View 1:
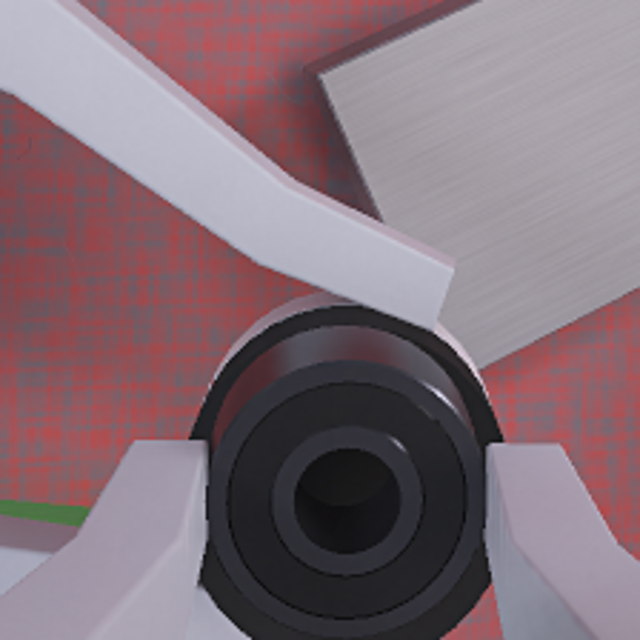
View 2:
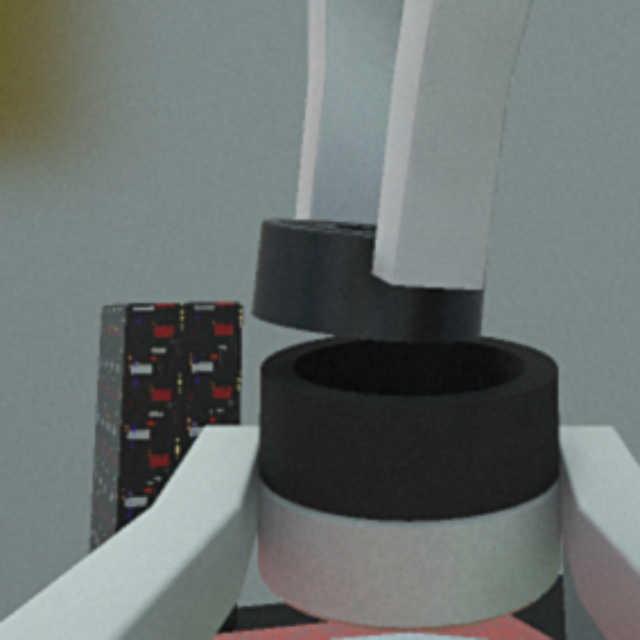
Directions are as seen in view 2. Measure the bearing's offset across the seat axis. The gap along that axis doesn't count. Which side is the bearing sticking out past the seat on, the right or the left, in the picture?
left
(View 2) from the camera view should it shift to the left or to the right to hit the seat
to the right
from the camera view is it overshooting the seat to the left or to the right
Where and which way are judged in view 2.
to the left
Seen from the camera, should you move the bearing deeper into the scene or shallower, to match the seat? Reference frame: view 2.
Deeper
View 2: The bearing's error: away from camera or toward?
Toward the camera.
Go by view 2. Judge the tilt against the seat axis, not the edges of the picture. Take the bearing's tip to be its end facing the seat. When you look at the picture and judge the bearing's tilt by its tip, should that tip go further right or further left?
The tip should go further right.
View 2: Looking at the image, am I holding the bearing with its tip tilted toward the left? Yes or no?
Yes
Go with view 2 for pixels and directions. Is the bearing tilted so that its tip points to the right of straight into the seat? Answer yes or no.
no
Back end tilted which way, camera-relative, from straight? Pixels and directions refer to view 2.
Away from the camera.
